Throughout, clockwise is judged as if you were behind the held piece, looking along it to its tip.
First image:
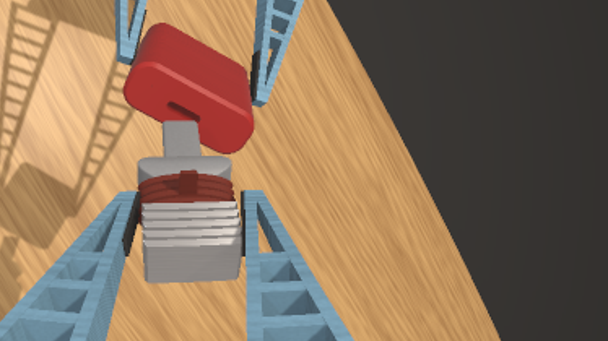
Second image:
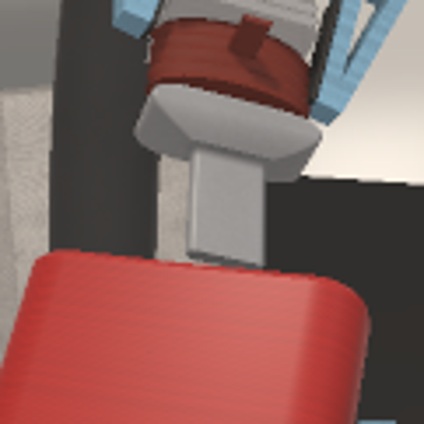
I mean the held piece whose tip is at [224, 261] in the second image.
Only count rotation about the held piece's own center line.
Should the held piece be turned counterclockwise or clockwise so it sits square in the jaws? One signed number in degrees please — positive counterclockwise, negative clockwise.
7

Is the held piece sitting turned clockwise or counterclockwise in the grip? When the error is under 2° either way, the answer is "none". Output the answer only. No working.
Clockwise

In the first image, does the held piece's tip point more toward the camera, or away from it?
Away
